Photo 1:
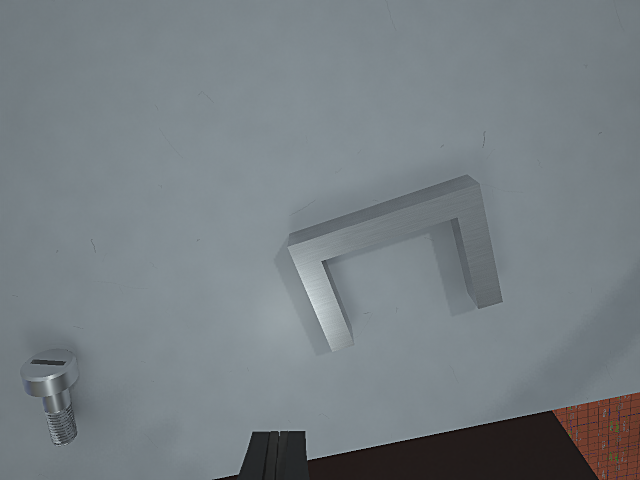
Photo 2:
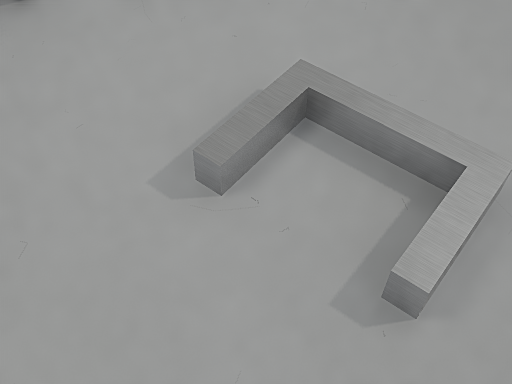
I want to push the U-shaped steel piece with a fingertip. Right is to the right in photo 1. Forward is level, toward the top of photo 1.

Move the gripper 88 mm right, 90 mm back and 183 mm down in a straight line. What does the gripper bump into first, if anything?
Nothing
